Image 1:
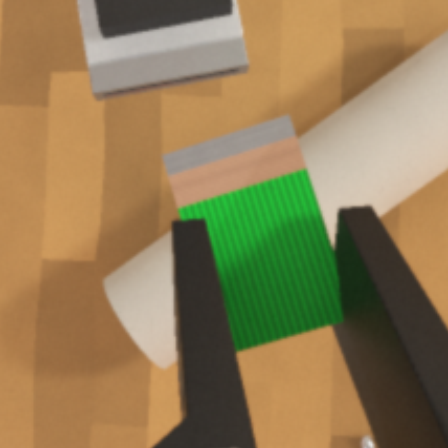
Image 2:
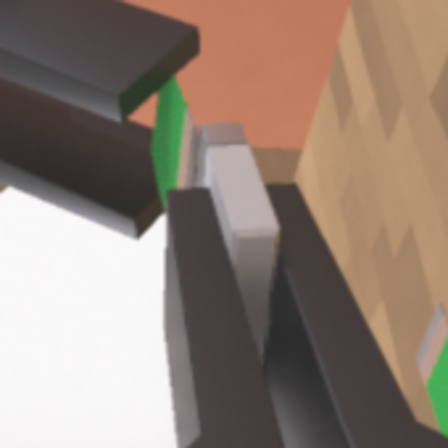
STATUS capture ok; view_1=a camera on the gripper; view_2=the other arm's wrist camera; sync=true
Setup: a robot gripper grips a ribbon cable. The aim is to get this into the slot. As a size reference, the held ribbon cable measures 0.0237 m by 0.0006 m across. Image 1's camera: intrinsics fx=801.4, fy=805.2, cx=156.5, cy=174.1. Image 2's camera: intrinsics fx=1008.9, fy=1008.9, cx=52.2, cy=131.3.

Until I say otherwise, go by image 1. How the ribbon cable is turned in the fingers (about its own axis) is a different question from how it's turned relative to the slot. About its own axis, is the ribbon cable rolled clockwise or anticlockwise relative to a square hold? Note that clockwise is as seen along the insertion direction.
Anticlockwise

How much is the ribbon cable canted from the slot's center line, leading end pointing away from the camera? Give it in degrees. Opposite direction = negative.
1

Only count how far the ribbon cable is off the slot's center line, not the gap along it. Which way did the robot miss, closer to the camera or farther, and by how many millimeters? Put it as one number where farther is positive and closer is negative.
-1.2 mm

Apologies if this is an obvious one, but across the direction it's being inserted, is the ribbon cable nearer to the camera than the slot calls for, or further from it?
nearer

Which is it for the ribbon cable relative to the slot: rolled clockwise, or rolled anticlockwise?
Anticlockwise
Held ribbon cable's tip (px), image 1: (225, 135)
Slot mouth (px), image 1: (171, 83)
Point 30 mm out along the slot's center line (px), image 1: (200, 245)
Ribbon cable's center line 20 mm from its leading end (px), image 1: (258, 243)
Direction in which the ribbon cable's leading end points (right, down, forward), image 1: [-0.28, -0.94, 0.20]
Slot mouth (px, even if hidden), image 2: (214, 207)
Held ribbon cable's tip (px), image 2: (190, 203)
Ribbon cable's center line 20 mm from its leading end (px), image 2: (170, 146)
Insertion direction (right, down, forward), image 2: [0.04, 0.54, -0.84]
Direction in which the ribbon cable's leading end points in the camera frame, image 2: [0.05, 0.44, -0.90]
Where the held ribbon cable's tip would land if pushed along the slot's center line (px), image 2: (202, 250)
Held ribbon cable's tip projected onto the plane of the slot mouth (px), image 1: (213, 72)
